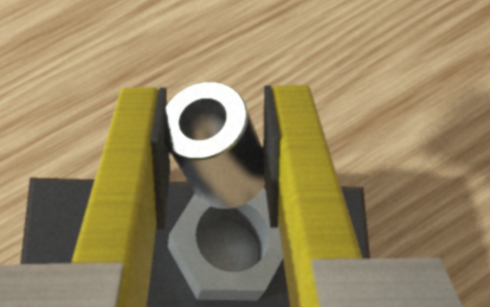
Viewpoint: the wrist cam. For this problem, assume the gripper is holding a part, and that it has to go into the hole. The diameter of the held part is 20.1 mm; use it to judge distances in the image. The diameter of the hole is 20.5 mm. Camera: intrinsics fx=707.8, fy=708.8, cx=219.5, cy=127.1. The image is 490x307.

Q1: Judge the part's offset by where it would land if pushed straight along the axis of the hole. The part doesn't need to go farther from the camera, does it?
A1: No, it doesn't.
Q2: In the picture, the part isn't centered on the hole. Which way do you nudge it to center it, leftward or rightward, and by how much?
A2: Rightward, 6 mm
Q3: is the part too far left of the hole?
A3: yes
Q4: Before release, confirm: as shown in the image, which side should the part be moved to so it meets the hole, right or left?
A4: Right
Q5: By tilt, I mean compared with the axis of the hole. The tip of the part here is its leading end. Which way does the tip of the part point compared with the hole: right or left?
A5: Right
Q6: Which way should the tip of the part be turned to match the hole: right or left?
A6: Left
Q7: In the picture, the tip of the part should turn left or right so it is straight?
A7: left
